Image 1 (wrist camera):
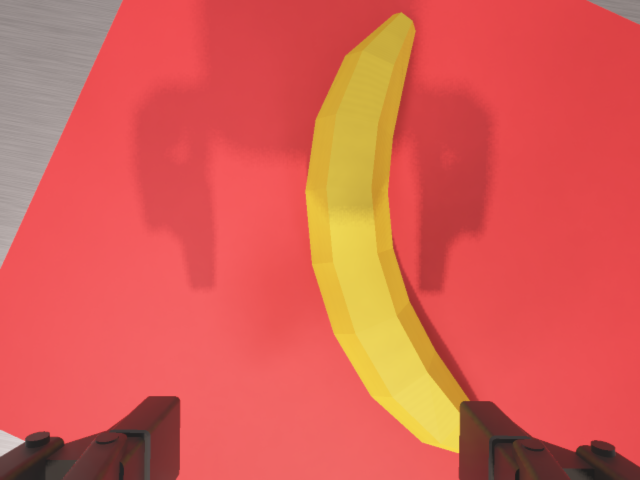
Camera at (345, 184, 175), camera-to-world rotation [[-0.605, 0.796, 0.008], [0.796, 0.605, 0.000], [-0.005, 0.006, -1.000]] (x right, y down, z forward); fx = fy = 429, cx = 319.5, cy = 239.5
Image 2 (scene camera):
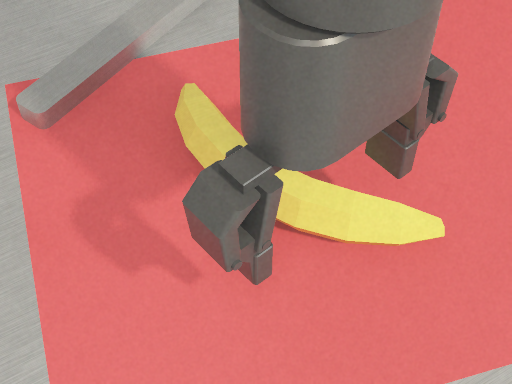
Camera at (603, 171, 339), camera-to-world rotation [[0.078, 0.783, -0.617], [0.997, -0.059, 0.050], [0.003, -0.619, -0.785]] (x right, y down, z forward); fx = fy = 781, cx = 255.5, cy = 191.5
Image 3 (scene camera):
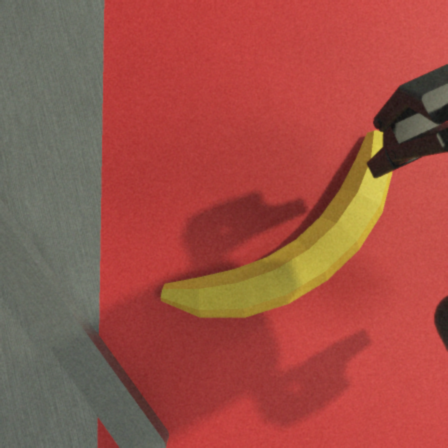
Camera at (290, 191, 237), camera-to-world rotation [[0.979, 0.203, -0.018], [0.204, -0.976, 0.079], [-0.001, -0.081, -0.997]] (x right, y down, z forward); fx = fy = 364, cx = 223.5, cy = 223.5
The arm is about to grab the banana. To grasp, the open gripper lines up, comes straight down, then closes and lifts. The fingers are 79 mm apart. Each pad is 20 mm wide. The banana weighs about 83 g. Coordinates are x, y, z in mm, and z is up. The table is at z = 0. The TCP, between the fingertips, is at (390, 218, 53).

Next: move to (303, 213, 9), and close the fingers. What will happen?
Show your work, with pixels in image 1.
Open fingertips: (345, 195) and (550, 197)
Their height above the table: 9 mm
Way in: a finger hits the banana at (343, 222).
Answer: A finger hits the banana on the way in.

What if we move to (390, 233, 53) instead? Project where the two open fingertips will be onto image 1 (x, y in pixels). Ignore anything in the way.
(225, 466) and (503, 471)

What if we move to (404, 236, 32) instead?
(219, 473) and (456, 476)
